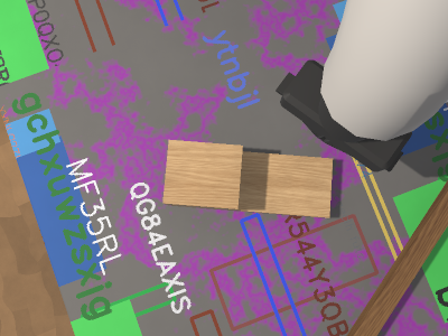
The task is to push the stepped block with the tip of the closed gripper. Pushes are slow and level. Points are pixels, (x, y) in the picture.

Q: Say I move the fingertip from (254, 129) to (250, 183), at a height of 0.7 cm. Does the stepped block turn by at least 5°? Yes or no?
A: Yes
